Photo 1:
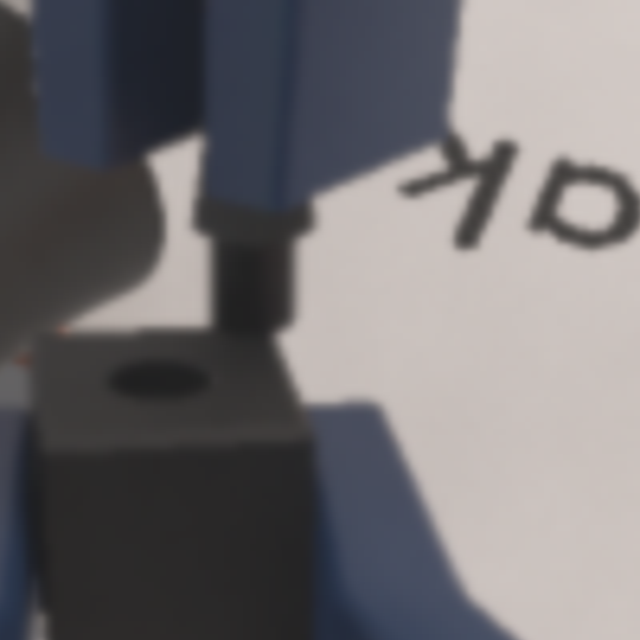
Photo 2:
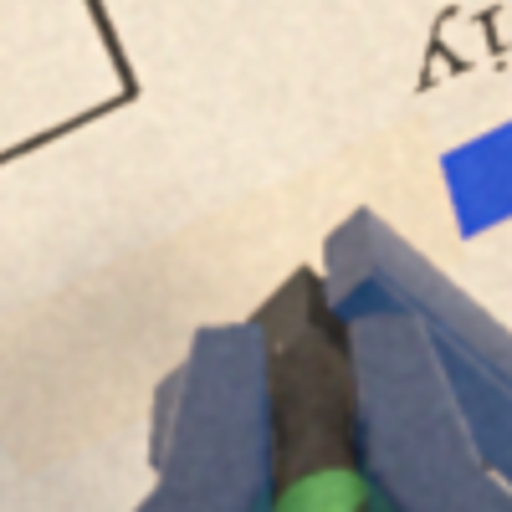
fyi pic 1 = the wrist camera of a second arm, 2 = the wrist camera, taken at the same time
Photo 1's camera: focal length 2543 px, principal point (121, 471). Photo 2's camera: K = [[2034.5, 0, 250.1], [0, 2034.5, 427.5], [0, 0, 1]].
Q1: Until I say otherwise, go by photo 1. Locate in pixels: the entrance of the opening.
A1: (160, 378)
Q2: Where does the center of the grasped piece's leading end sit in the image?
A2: (253, 321)
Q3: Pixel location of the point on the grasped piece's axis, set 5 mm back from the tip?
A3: (253, 238)
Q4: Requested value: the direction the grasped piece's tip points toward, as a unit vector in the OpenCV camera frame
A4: [0.02, 0.91, 0.41]
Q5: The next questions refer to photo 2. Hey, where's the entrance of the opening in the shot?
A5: (323, 461)
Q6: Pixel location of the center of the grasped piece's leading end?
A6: (306, 354)
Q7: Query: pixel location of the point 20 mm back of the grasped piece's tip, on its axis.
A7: (315, 470)
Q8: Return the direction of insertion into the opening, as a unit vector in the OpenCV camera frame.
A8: [-0.01, -0.43, 0.90]
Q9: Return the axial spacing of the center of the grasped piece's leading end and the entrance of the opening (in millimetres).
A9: 0 mm
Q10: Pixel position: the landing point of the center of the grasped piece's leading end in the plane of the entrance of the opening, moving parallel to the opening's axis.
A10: (306, 353)
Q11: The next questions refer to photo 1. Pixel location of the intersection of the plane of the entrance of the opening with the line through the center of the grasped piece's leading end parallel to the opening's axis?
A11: (253, 324)
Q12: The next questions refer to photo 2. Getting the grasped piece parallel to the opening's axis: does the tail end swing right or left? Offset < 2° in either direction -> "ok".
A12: ok
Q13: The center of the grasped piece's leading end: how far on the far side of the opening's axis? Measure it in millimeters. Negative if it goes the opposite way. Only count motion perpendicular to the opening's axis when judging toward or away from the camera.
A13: -9
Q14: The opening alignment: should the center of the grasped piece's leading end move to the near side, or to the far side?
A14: Far side
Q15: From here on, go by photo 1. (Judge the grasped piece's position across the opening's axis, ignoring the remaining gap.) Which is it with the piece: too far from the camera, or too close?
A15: Too far from the camera, 8 mm.
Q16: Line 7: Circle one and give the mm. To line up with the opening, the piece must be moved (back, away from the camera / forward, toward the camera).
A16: Forward, toward the camera, 8 mm
